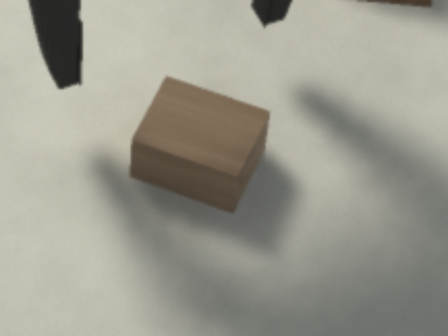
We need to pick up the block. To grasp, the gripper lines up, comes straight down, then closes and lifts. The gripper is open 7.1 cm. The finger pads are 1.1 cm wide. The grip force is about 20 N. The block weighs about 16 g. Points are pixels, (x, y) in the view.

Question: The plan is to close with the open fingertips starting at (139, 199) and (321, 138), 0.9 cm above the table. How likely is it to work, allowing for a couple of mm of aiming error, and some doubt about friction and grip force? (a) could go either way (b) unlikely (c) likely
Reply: b
